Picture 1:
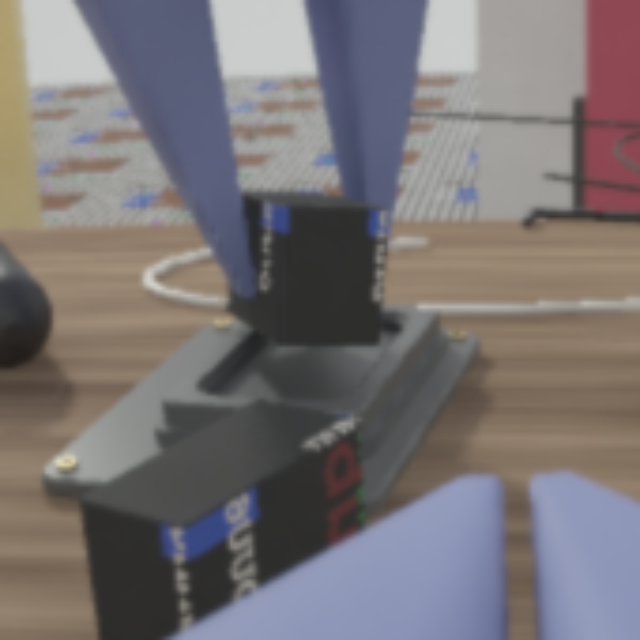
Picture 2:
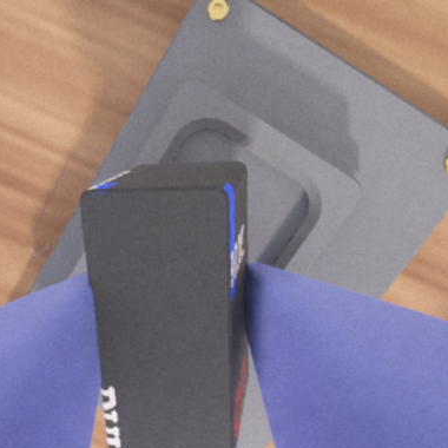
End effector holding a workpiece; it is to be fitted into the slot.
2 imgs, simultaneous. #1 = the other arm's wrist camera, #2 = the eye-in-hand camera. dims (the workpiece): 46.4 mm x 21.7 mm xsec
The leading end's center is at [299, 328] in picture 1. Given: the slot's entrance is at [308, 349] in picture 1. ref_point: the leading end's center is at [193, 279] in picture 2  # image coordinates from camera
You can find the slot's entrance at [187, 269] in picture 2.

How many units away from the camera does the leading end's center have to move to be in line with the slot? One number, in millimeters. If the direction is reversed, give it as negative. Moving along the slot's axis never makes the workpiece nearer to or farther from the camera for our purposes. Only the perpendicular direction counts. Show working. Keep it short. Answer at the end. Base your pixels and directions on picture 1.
Leading end at [299, 328], slot at [308, 349]
Gap along the axis ≈ 4.7 mm
Pushed straight in, it lands at [300, 349]
Its miss has a component of 1.0 px away from the camera
Scale that way ≈ 1.54 px/mm
Offset = 1.0 / 1.54 = 0.6 mm
=> -0.6
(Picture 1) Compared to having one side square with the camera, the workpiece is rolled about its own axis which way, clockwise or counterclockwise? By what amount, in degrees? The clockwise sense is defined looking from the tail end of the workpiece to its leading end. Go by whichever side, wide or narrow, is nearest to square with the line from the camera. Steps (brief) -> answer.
Across its leading end, its midline runs from [251, 328] to [346, 328]
Square to the camera, that would run from [250, 326] to [348, 330]
So it's rolled about 16° counterclockwise
=> 16° counterclockwise
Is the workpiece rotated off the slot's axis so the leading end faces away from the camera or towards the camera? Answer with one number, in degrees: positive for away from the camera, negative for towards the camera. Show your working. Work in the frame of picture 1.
If it were straight, the workpiece would be seen about 72° from end-on
It's seen about 82° from end-on
Its tail end leans 82 - 72 = 10° away from the camera, so its leading end points towards the camera
=> -10
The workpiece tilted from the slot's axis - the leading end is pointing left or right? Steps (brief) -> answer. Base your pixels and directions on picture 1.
Leading end at [299, 328]
20 mm back along its center line: [304, 234]
If it were straight, that would be at [293, 237]
The difference has a component of 10.6 px right
At about 4.81 px/mm, that's 10.6 / 4.81 = 2.2 mm
Its tail end leans asin(2.2 / 20) = 6° that way, so its leading end points left
=> Left
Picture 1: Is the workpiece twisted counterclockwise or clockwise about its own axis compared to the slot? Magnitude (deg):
34° counterclockwise
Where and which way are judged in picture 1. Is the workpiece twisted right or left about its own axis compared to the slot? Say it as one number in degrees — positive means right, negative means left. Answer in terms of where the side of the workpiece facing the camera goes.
34
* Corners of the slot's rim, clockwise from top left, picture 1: [196, 391], [284, 308], [408, 313], [338, 399]
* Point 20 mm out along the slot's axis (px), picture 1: [303, 259]
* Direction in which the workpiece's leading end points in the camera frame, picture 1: [-0.07, 0.96, 0.27]
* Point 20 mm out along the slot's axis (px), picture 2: [181, 291]
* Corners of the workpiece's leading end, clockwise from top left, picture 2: [135, 166], [245, 162], [246, 381], [152, 374]
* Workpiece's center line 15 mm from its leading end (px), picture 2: [178, 308]
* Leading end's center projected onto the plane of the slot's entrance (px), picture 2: [194, 274]
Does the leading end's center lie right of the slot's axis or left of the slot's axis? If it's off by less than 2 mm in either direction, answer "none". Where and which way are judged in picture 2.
none
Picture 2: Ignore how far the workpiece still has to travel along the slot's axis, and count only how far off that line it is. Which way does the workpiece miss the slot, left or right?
right
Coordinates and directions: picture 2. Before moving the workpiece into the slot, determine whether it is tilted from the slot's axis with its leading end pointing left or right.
Right
